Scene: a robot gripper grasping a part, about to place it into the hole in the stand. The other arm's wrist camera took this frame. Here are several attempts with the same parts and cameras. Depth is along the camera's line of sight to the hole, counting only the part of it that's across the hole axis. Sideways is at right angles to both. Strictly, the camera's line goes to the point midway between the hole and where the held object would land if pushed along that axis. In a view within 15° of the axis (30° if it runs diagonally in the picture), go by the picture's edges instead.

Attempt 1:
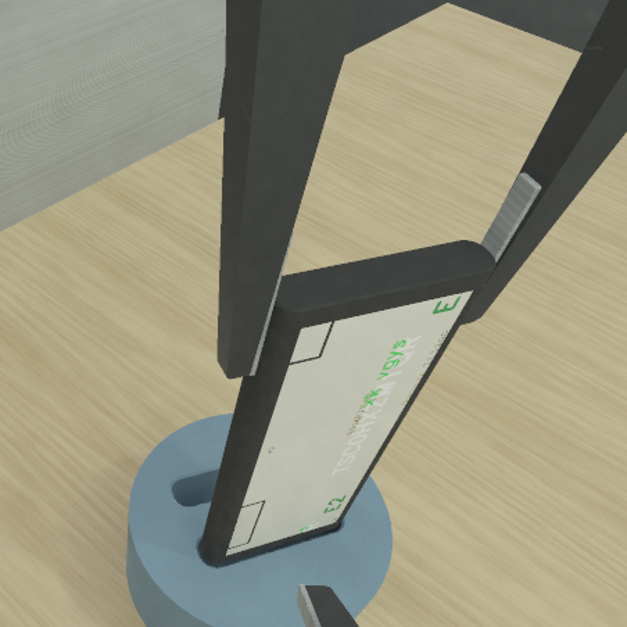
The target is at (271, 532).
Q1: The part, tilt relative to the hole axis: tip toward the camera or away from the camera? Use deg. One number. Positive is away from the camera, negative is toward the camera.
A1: 0.0

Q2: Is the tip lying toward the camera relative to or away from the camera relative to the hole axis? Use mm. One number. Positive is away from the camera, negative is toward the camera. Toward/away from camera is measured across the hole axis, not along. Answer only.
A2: 0

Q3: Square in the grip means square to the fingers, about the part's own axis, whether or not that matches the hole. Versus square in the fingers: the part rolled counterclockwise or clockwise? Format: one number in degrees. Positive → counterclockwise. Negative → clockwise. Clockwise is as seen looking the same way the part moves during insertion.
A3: 0.0

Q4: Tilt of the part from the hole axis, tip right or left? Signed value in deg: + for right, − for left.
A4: 0.0

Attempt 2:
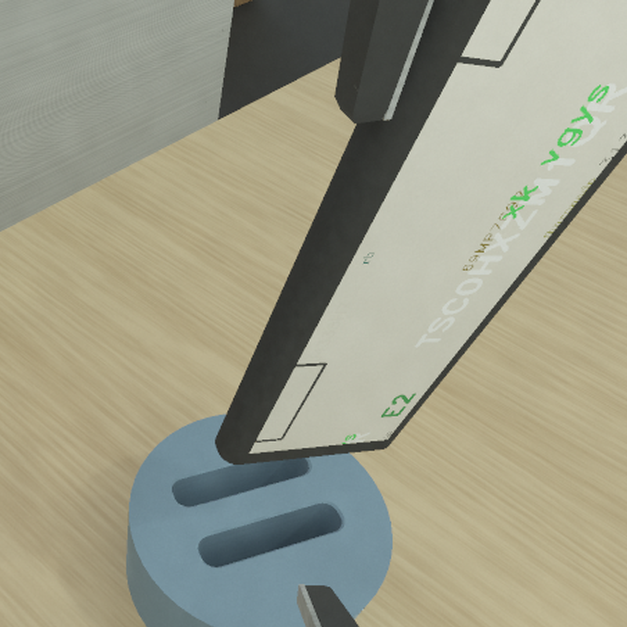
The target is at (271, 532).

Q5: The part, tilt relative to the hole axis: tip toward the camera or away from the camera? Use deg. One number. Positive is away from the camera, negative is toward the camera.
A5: -5.2

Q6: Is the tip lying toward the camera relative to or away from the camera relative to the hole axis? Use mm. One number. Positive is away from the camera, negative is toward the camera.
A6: -5

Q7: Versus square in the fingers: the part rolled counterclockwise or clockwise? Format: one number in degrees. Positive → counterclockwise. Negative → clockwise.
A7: -4.5

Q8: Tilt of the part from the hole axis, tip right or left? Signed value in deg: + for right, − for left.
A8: -6.9

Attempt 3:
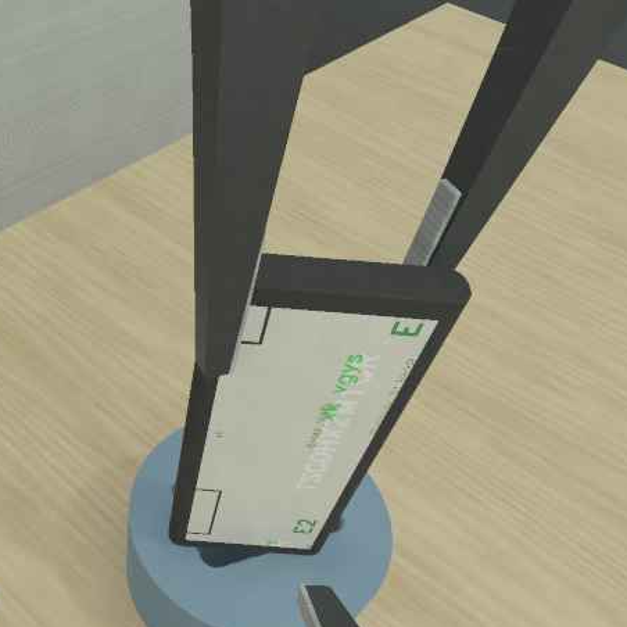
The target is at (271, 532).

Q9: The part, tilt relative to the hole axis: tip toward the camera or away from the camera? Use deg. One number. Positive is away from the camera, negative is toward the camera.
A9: 0.0

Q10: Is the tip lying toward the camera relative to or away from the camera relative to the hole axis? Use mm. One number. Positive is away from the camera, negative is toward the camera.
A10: -7

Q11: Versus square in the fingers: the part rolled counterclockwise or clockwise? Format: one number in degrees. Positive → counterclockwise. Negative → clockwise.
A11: -23.0

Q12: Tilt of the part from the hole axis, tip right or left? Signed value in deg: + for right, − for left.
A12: 0.0
